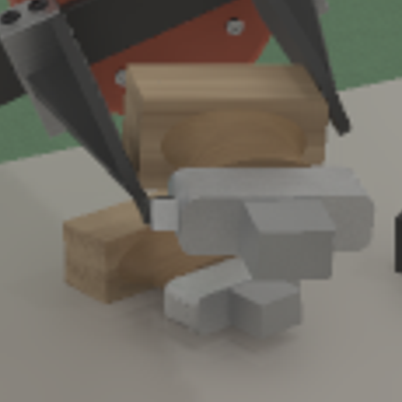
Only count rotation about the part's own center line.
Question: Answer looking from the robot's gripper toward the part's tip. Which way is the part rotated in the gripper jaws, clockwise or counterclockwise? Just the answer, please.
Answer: counterclockwise

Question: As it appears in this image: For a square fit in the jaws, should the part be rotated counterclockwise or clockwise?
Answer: counterclockwise
